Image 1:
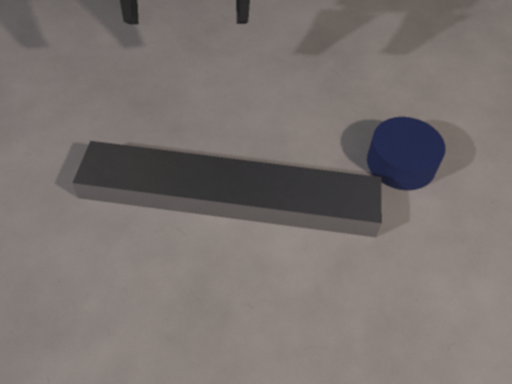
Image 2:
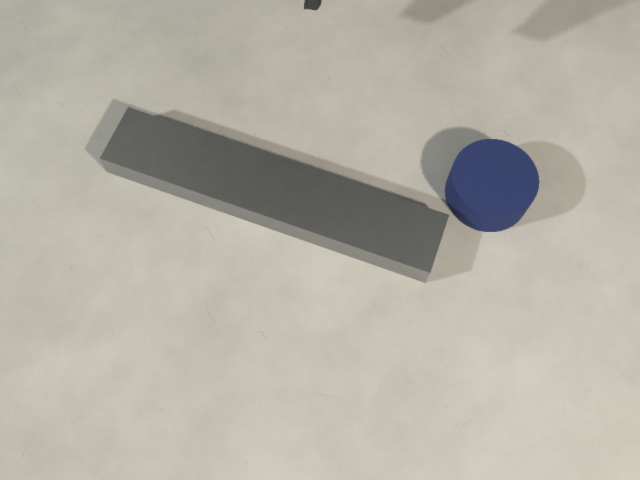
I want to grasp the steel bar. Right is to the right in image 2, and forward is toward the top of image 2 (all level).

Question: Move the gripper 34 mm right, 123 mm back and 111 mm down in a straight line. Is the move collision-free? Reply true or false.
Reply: false
